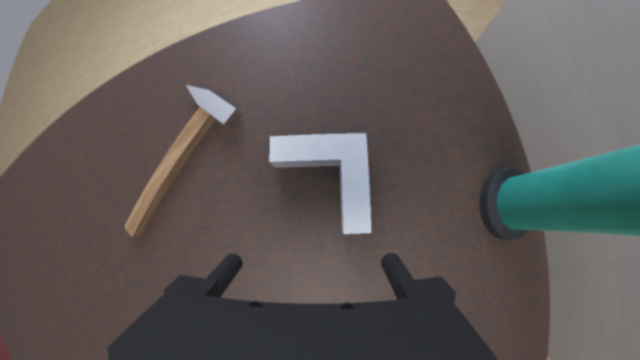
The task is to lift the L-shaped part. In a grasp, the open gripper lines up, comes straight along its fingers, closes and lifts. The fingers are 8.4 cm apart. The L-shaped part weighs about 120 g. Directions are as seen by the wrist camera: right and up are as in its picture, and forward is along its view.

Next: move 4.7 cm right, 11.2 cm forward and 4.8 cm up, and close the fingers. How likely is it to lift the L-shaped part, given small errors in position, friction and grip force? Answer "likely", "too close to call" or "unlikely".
likely

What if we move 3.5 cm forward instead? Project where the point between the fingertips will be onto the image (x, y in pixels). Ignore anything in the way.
(312, 248)

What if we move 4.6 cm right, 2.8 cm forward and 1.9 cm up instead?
(377, 223)
